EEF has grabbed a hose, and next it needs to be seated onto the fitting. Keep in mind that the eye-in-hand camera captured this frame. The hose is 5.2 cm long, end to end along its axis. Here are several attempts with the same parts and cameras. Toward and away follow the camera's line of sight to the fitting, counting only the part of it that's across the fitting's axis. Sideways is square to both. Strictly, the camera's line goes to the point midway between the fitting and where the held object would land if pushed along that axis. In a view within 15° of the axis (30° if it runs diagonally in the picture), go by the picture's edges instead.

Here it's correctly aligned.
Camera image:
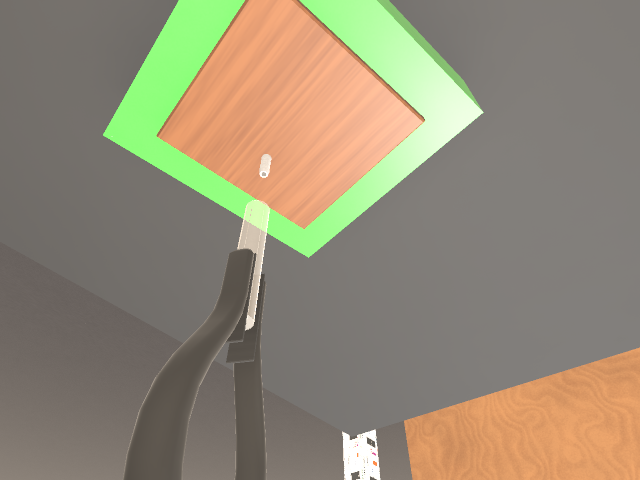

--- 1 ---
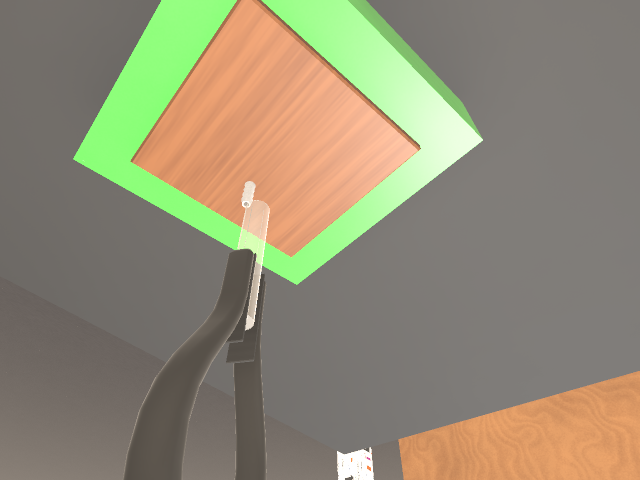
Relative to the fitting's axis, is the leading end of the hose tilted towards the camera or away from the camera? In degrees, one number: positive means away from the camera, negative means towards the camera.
0.0
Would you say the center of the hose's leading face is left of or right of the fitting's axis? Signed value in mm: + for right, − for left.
+4.7
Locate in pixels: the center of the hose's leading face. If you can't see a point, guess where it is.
[257, 208]
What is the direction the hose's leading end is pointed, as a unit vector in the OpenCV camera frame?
[0.00, -0.68, 0.73]

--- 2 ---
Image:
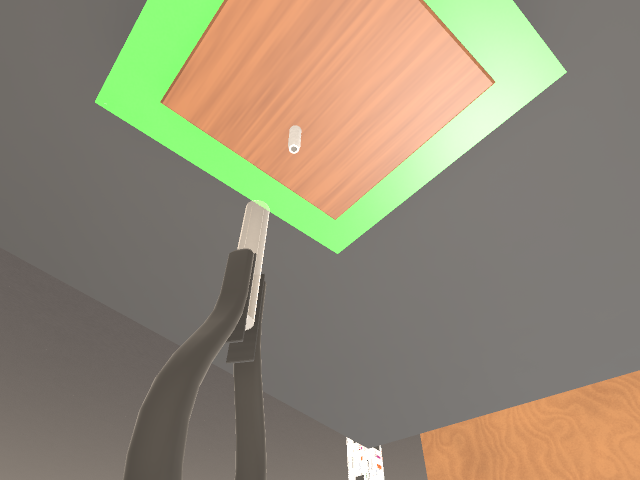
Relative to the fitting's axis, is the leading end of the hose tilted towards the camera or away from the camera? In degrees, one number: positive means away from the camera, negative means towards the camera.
0.0
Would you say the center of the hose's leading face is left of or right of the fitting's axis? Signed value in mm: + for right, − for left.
-9.9
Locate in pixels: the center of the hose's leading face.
[257, 208]
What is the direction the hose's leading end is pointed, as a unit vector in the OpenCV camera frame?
[0.00, -0.68, 0.73]

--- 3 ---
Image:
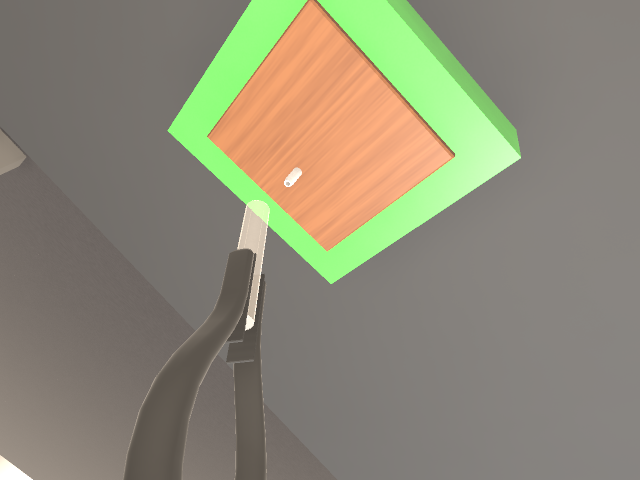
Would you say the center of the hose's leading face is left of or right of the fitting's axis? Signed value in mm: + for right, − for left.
-2.4
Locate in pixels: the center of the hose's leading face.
[257, 208]
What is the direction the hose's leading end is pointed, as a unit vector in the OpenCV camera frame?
[0.00, -0.68, 0.73]

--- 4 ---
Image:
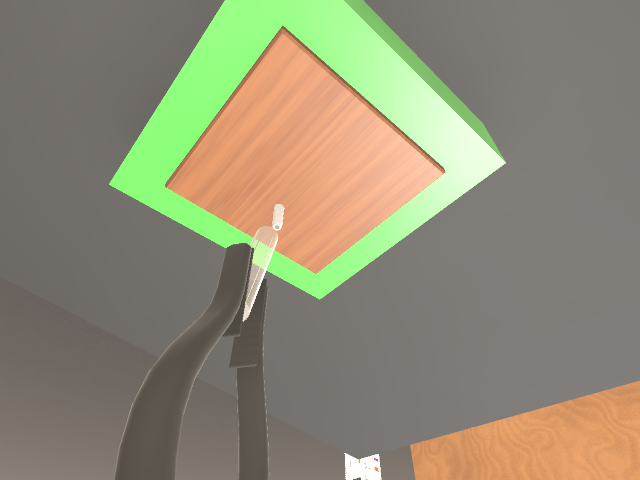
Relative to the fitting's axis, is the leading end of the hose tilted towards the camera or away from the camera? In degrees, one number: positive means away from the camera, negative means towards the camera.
+17.7
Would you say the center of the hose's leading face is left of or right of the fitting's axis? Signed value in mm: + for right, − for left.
-3.4
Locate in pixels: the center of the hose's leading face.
[267, 236]
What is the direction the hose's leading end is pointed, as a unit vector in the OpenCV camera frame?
[0.07, -0.41, 0.91]

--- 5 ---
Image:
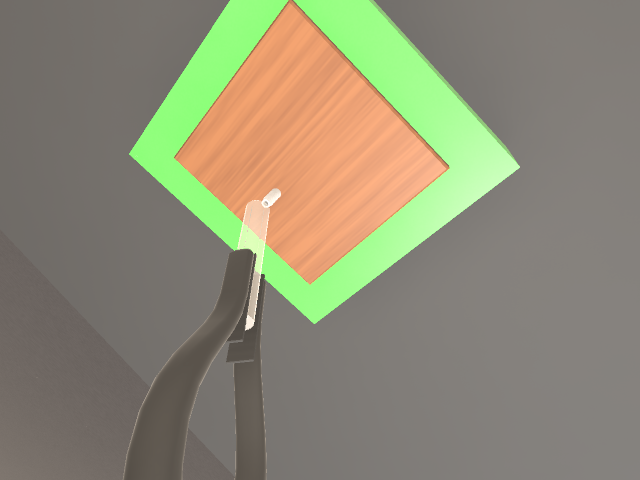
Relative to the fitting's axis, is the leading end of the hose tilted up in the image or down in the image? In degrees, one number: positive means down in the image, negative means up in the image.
-17.3
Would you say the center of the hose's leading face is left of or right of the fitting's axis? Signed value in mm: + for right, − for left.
-1.1
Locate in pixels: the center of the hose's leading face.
[257, 208]
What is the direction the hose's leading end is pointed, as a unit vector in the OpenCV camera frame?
[0.00, -0.68, 0.73]

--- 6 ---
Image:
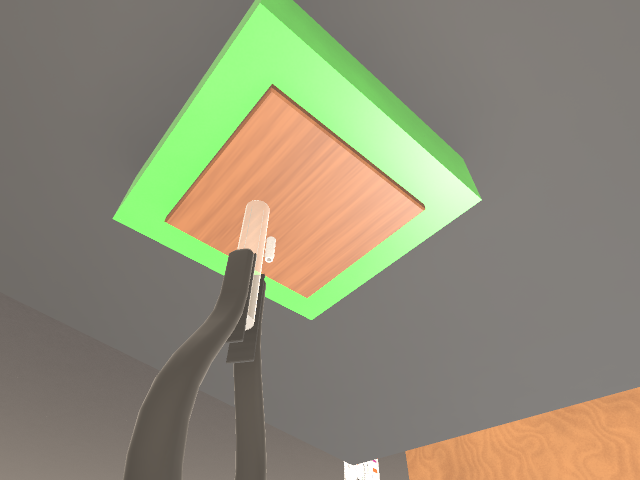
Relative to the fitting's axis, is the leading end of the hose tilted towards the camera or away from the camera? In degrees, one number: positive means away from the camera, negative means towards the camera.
0.0
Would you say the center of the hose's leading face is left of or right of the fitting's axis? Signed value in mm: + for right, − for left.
-7.4
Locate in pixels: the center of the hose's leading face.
[257, 208]
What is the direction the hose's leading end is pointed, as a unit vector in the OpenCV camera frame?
[0.00, -0.68, 0.73]

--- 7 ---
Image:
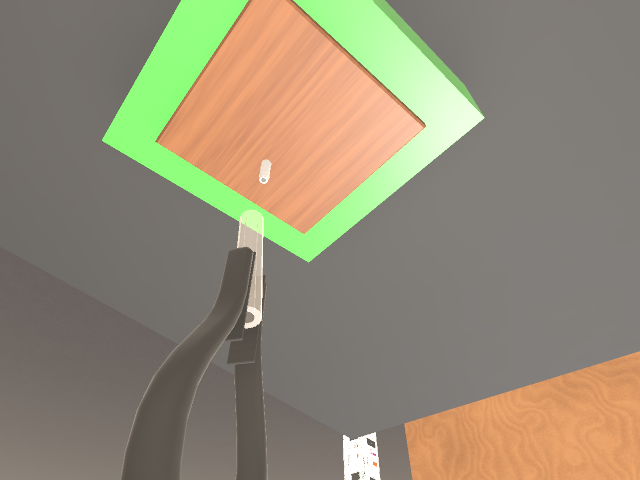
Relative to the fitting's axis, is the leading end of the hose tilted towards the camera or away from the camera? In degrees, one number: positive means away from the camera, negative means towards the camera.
+8.3
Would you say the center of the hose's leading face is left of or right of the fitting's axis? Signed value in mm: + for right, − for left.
-1.9
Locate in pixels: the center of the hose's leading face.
[251, 219]
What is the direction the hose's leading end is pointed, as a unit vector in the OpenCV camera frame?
[-0.10, -0.58, 0.81]
